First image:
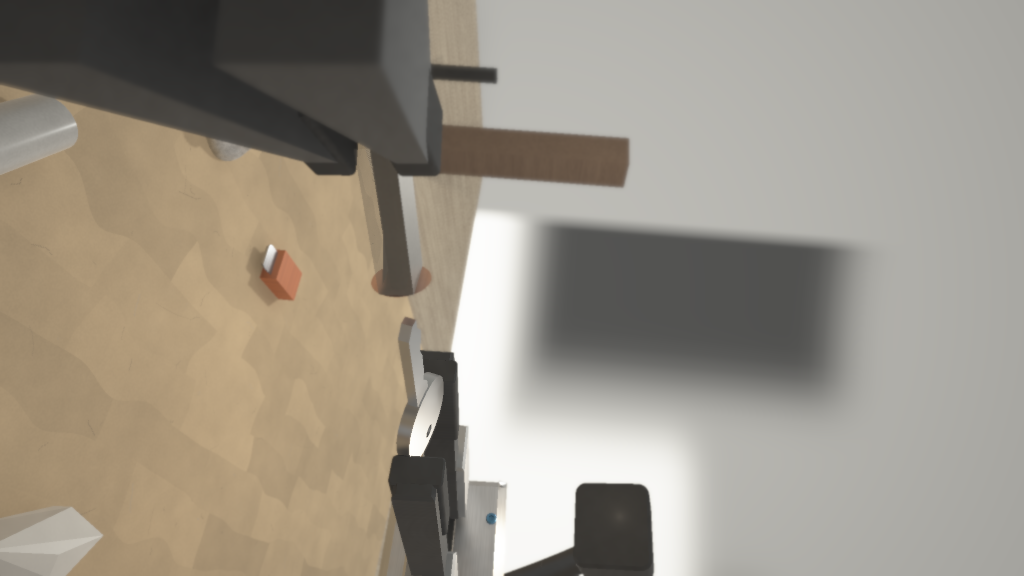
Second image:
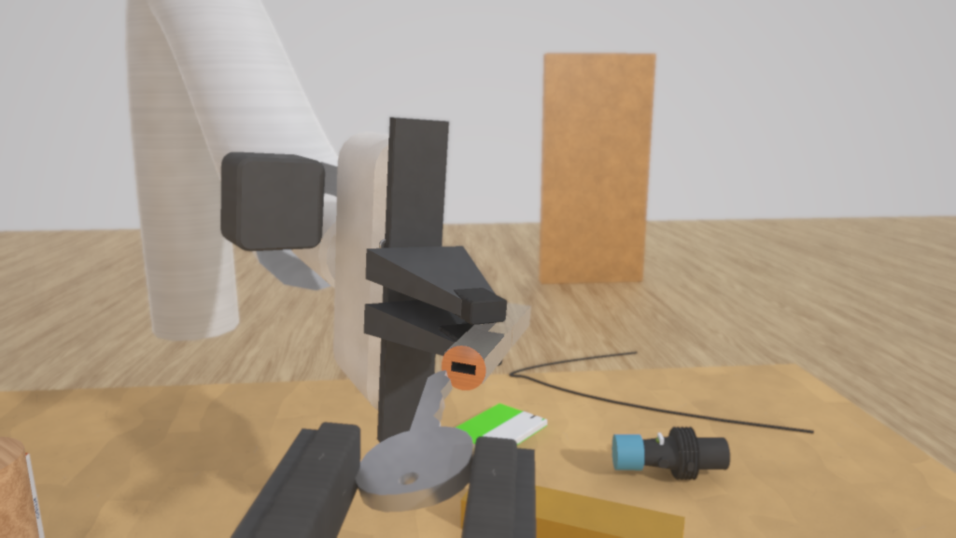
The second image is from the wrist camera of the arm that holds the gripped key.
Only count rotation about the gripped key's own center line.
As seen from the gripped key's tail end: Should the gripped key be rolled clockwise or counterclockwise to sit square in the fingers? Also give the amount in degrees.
Clockwise, 15°

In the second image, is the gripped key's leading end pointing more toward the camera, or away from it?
Away
